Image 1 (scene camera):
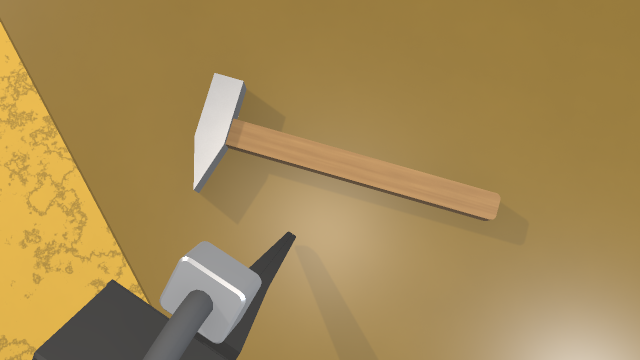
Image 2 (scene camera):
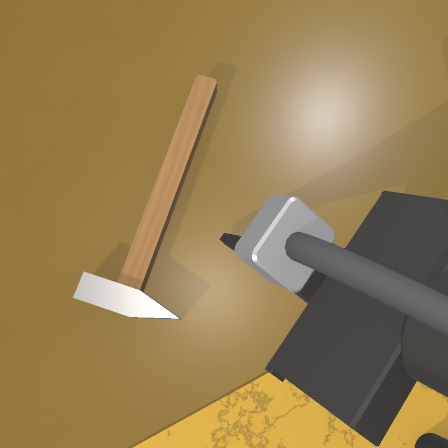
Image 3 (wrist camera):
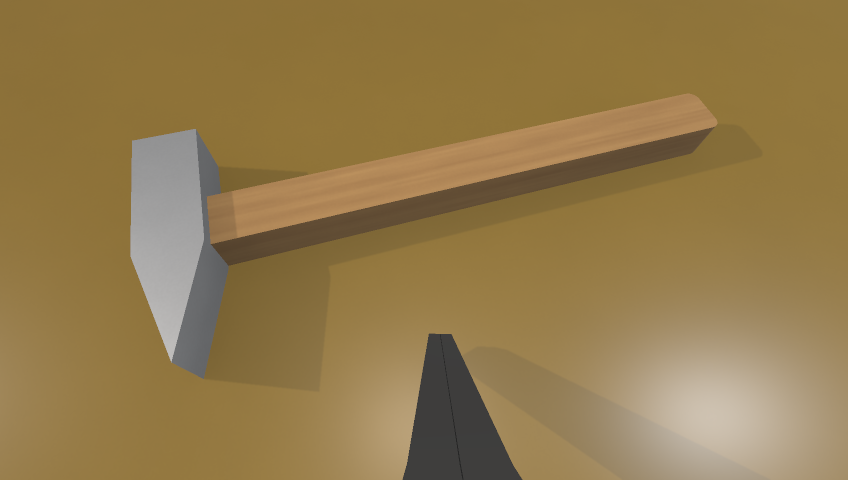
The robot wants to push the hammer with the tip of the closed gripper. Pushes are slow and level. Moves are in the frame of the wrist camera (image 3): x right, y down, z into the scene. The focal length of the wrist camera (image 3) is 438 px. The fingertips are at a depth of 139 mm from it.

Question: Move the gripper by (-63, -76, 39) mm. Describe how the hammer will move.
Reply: It slides, and turns counterclockwise by about 55° (seen from above).

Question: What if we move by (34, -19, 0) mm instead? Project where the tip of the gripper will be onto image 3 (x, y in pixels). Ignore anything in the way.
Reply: (545, 284)

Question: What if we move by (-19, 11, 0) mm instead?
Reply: (380, 376)

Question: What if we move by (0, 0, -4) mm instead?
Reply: (439, 346)

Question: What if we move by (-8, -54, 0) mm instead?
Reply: (414, 174)
